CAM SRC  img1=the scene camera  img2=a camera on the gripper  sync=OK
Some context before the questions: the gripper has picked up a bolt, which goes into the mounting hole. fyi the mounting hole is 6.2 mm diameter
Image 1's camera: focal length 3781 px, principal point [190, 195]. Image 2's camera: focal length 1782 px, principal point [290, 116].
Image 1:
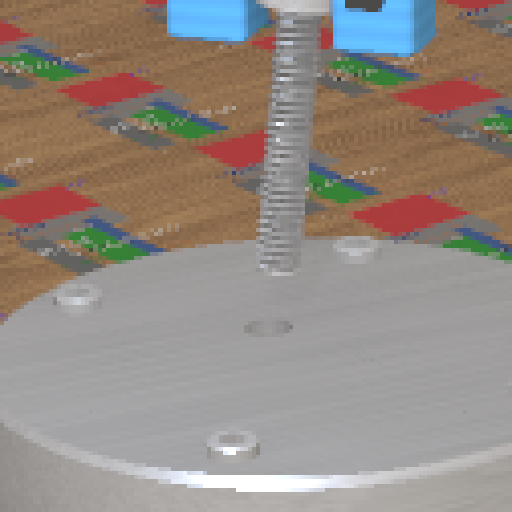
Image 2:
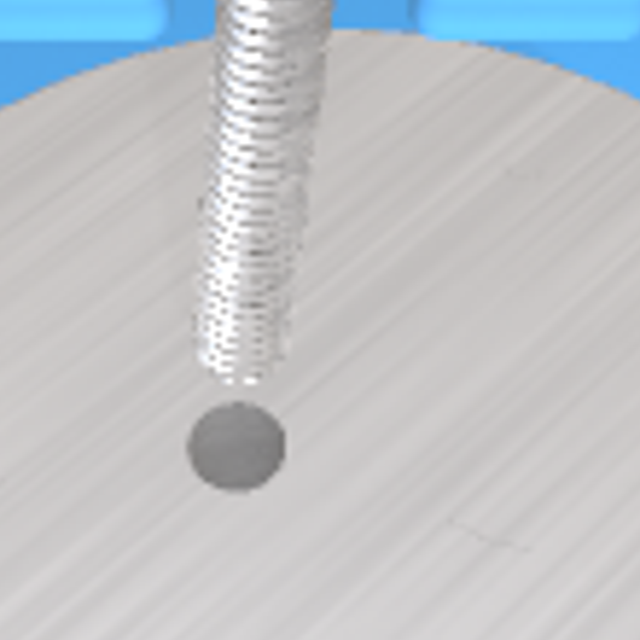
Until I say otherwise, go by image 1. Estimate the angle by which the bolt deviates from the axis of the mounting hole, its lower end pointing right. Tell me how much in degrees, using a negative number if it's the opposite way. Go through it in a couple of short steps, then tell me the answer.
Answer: Lower end at [277, 270]
30 mm back along its center line: [297, 45]
If it were straight, that would be at [270, 48]
The difference has a component of 27.0 px right
At about 7.91 px/mm, that's 27.0 / 7.91 = 3.4 mm
Its tail end leans asin(3.4 / 30) = 7° that way, so its lower end points left
So: -7

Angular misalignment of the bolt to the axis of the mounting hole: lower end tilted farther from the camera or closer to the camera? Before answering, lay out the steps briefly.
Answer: If it were straight, the bolt would be seen about 69° from end-on
It's seen about 73° from end-on
Its tail end leans 73 - 69 = 4° farther from the camera, so its lower end points closer to the camera
So: closer

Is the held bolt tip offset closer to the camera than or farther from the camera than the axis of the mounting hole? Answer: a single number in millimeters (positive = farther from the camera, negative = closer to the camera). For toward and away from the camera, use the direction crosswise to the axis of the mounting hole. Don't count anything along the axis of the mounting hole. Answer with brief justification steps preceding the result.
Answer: Image 1: lower end at [277, 270], mounting hole at [268, 327]
Image 2: lower end at [239, 347], mounting hole at [236, 446]
Let g be the gap along the axis, d the offset away from image 1's camera, and s the offset to the right in image 1
s ≈ 1.4 mm
In image 1 it looks 7.3 mm out along the axis: 0.93 g + 0.37 d = 7.3
In image 2 it looks 5.9 mm out along the axis: 0.46 g + 0.85 d + 0.26 s = 5.9
Solving: g = 6.7 mm, d = 2.9 mm
So: 2.9

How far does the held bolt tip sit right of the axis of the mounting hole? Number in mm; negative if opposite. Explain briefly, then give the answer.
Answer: Lower end at [277, 270], mounting hole at [268, 327]
Gap along the axis ≈ 6.7 mm
Pushed straight in, it lands at [278, 319]
Its miss has a component of 10.6 px right
Scale that way ≈ 7.74 px/mm
Offset = 10.6 / 7.74 = 1.4 mm
So: 1.4
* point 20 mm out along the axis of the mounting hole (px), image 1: [263, 181]
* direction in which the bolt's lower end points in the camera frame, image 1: [-0.08, 0.96, 0.28]
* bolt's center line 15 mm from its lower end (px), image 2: [256, 184]
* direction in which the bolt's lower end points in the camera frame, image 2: [-0.08, 0.69, 0.72]
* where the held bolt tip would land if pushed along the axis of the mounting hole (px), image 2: [241, 401]

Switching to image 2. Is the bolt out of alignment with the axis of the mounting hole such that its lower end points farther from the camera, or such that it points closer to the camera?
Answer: closer

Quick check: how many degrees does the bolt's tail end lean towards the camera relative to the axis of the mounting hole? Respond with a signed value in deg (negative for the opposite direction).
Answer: -5
